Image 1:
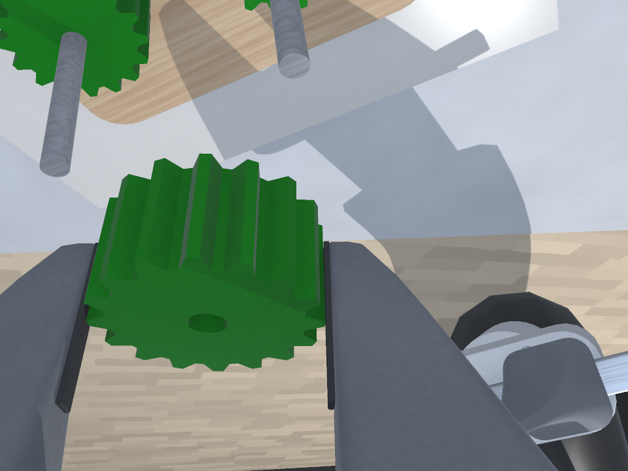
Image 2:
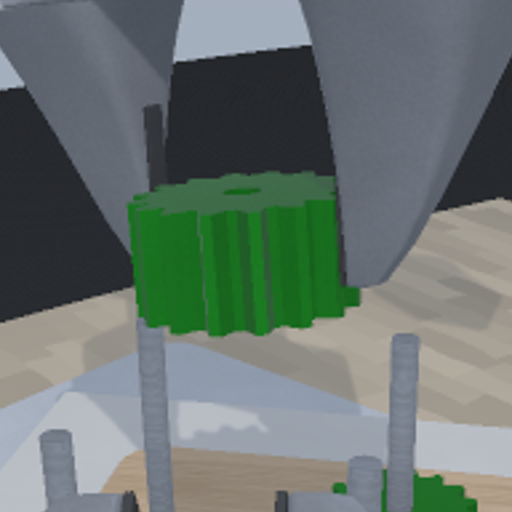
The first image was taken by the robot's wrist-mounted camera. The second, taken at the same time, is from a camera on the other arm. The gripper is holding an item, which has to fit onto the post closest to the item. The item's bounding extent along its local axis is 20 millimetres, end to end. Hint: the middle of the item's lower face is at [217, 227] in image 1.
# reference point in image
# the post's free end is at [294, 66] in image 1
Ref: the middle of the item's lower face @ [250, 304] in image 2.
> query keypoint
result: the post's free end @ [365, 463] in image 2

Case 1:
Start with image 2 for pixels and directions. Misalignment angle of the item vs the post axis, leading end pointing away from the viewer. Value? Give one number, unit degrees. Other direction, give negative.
-6
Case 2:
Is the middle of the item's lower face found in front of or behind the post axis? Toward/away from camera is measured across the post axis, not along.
behind
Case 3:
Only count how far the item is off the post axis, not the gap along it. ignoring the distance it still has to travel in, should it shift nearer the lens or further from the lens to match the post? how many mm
nearer the lens, 1.7 mm
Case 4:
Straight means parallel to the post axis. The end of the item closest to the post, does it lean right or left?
It leans right.
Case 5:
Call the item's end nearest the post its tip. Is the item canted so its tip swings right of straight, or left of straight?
Right
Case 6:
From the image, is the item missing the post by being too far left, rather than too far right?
Yes
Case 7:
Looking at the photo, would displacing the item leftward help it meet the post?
No
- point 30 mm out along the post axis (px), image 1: [312, 181]
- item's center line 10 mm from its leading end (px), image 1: [212, 272]
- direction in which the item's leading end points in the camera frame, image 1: [-0.02, -0.81, 0.59]
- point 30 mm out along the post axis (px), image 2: [368, 311]
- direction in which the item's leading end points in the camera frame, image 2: [0.03, 0.92, 0.40]
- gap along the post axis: 30.6 mm
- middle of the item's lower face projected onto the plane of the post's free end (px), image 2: [253, 459]
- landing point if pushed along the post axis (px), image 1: [212, 110]
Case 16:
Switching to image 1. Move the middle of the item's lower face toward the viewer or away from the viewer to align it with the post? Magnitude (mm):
10.3 mm toward
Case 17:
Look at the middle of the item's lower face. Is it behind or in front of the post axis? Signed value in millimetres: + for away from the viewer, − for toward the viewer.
10.3
